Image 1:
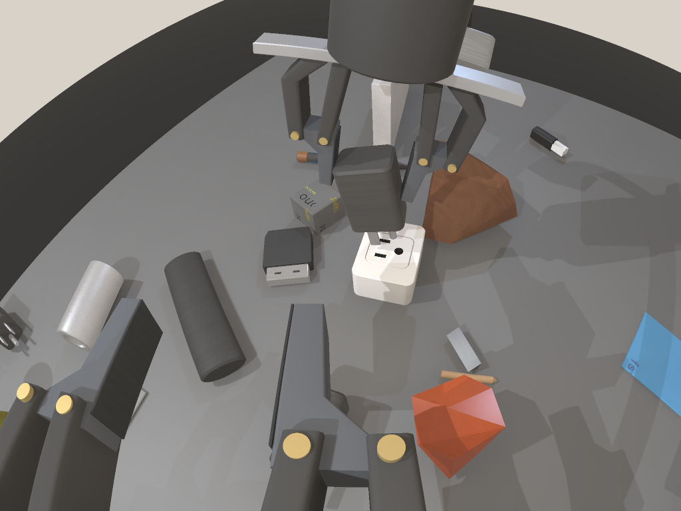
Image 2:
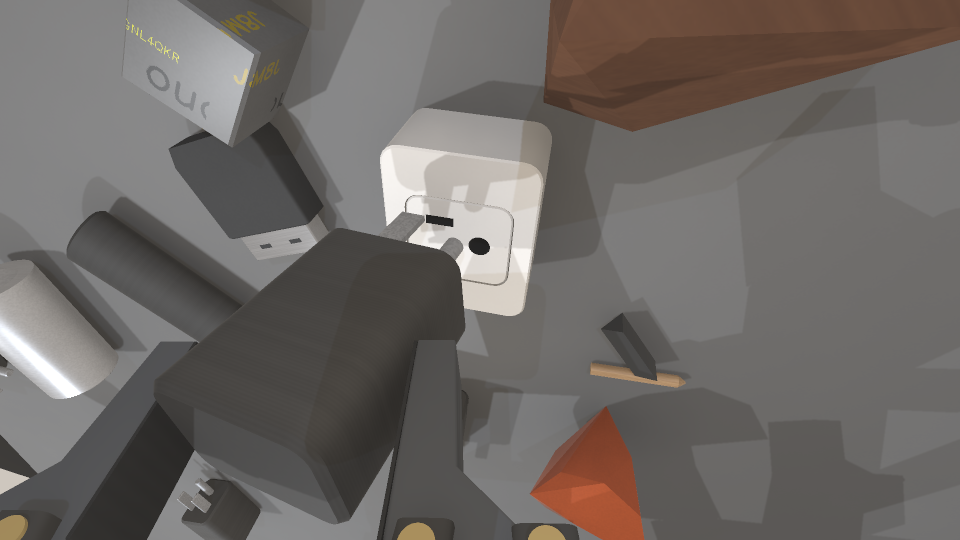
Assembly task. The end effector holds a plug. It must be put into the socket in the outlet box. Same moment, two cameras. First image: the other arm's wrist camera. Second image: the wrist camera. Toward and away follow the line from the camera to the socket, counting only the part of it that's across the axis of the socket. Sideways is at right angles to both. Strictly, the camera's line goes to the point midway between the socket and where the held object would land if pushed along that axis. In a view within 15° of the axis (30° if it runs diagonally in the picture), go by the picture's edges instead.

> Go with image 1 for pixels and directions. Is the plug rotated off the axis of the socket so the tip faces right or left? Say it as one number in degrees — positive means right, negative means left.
11
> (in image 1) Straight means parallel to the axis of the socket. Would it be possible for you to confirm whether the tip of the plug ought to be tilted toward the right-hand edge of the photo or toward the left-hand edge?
It ought to be tilted toward the left-hand edge.
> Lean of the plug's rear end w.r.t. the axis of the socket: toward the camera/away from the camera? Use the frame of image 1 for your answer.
away
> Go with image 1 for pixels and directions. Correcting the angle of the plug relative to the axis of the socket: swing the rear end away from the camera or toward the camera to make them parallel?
toward
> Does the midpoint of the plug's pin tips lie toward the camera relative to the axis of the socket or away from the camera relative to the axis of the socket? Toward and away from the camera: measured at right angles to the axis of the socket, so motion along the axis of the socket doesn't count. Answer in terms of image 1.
away
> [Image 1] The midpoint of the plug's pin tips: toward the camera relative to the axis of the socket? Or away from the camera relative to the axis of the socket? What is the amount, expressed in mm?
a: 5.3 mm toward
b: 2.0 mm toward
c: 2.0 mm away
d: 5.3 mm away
d
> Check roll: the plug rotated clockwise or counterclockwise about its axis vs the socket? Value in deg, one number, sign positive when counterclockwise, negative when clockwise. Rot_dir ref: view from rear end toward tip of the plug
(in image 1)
6
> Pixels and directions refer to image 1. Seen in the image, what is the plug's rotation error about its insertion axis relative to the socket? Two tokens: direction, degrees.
anticlockwise 6
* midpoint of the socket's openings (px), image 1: (390, 249)
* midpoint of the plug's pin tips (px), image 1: (384, 237)
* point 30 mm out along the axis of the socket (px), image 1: (391, 218)
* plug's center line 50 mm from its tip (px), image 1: (369, 178)
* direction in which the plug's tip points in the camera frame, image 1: [0.25, 0.65, 0.71]
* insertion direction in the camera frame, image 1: [0.07, 0.62, 0.78]
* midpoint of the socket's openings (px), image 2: (458, 243)
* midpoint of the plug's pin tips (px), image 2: (435, 240)
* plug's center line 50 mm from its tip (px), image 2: (307, 389)
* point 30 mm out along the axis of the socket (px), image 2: (425, 322)
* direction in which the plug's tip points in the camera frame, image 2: [0.39, -0.58, 0.71]
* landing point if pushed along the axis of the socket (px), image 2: (441, 226)
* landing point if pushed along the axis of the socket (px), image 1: (384, 243)
